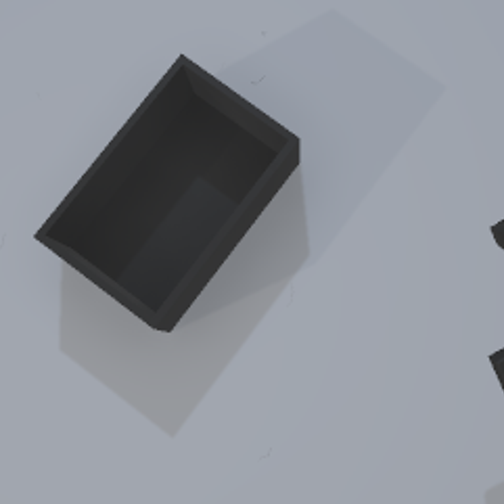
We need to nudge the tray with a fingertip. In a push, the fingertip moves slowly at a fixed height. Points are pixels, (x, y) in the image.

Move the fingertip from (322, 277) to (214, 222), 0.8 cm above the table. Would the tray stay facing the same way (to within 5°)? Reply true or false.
true
